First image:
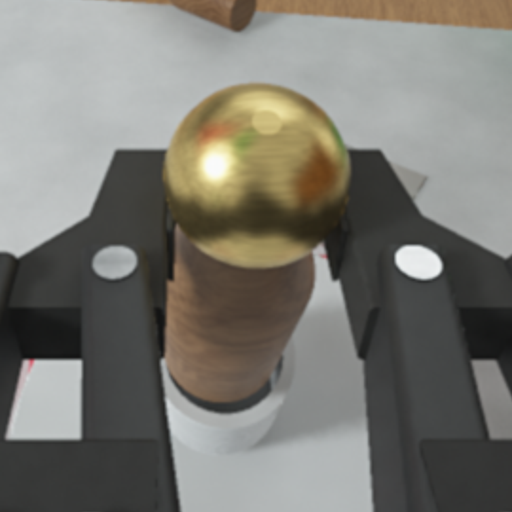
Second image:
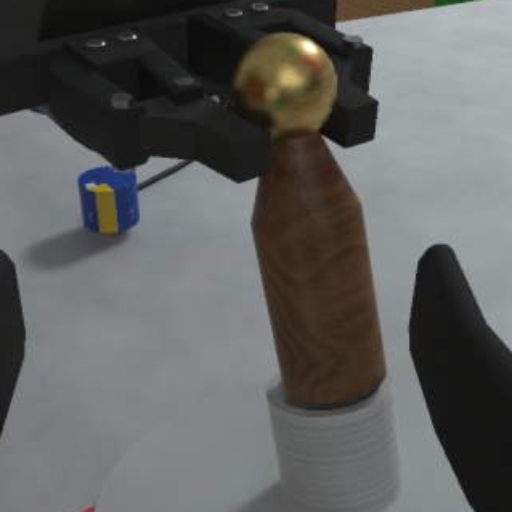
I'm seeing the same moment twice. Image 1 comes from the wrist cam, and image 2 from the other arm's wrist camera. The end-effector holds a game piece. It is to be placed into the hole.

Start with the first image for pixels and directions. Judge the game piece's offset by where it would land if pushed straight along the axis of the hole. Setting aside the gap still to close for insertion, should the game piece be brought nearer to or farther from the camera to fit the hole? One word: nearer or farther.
nearer
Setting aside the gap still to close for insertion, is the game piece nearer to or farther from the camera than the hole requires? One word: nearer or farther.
farther
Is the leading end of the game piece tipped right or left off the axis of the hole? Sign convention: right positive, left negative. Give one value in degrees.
-1
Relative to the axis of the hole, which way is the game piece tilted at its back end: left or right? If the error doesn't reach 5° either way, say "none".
none
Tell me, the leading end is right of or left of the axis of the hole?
left
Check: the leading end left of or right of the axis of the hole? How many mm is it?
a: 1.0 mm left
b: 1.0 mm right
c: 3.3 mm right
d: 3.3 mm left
a
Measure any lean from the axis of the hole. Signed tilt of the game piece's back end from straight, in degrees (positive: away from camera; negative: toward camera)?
-2°
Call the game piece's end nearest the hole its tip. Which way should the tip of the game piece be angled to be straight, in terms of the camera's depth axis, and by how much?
Toward the camera, 2°
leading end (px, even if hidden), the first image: (220, 341)
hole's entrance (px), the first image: (223, 352)
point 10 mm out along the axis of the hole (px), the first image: (226, 336)
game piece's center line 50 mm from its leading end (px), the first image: (241, 241)
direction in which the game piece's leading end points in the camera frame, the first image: [-0.02, 0.53, 0.85]
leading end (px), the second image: (334, 379)
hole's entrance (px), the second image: (328, 384)
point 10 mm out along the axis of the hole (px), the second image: (323, 346)
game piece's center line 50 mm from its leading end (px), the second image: (299, 175)
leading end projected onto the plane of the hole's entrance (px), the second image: (335, 385)
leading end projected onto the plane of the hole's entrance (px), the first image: (220, 344)
